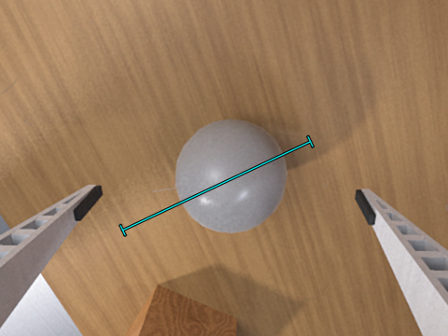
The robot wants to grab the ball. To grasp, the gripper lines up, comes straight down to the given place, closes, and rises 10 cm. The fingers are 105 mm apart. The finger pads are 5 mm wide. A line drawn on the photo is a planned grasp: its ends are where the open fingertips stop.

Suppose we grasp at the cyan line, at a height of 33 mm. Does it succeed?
Yes
